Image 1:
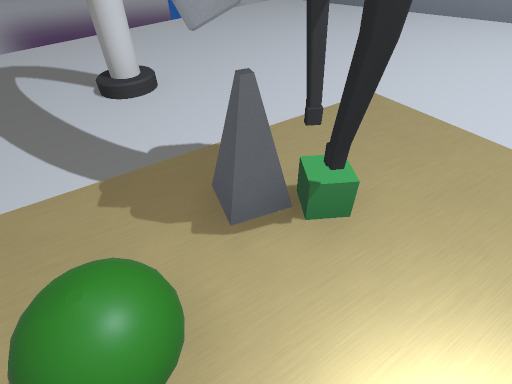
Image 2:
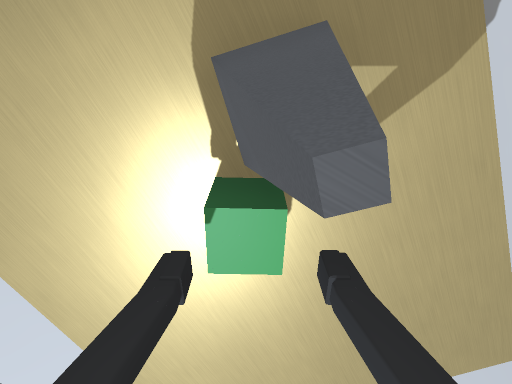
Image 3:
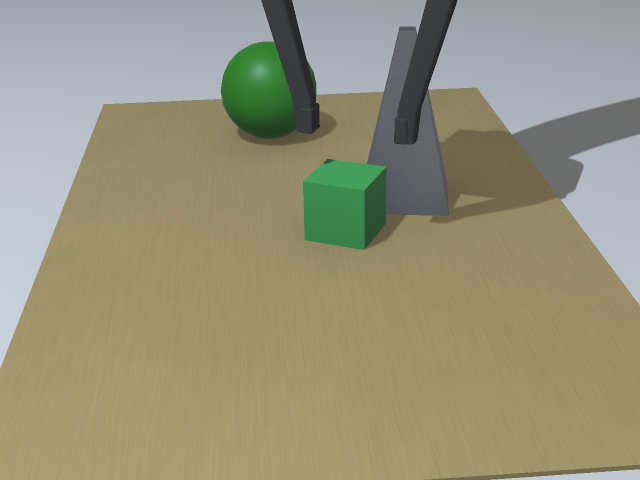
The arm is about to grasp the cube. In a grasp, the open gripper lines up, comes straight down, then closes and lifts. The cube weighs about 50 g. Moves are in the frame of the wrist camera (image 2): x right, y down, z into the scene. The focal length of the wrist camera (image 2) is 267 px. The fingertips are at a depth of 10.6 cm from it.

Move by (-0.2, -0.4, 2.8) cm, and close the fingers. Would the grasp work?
Yes.

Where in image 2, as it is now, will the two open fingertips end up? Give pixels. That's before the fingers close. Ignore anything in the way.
(201, 240) and (300, 240)

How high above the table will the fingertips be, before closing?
3.3 cm
